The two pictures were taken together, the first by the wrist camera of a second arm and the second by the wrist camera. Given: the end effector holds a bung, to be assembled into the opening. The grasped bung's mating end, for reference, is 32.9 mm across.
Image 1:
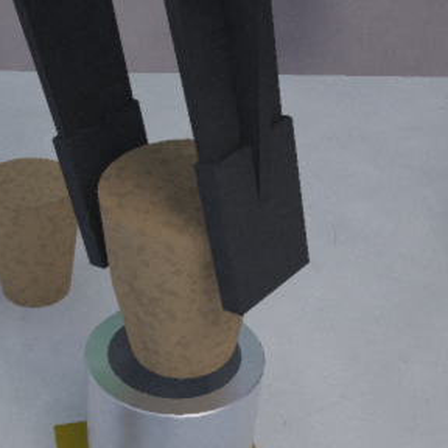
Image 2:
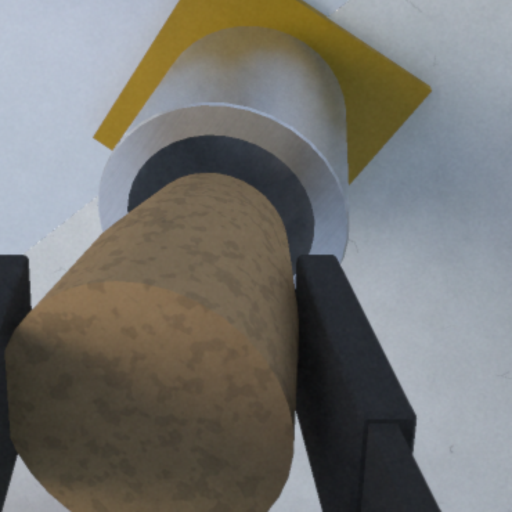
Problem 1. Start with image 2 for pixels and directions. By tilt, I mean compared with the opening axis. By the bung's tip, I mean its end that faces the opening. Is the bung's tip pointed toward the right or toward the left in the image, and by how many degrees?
Toward the right, 3°
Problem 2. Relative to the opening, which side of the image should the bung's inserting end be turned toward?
Left
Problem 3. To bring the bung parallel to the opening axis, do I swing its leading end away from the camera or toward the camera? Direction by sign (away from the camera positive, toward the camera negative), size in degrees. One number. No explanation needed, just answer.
-6
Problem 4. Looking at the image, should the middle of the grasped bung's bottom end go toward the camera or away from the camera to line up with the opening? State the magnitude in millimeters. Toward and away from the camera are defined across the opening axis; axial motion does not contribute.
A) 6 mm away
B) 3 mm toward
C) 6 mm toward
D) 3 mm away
B
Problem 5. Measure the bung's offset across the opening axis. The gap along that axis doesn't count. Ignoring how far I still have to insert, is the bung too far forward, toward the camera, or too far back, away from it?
It's too far back.
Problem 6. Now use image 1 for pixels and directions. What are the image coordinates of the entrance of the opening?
(174, 352)
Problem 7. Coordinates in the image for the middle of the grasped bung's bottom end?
(183, 339)
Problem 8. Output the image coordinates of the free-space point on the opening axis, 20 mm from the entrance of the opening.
(177, 287)
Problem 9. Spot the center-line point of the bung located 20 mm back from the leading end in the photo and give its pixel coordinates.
(182, 278)
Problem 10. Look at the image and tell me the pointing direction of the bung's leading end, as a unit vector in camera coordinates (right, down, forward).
[0.09, 0.66, 0.75]
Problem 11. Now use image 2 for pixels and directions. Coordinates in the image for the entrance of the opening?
(218, 221)
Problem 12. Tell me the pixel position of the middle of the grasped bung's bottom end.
(213, 242)
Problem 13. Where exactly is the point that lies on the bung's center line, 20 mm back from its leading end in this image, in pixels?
(187, 302)
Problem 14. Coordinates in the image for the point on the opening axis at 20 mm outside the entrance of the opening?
(197, 289)
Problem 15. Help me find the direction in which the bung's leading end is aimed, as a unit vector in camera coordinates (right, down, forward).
[0.25, -0.25, 0.94]
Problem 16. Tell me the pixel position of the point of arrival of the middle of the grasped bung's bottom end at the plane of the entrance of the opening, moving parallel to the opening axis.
(215, 233)
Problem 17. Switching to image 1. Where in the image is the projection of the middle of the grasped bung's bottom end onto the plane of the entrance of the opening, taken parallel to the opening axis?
(182, 348)
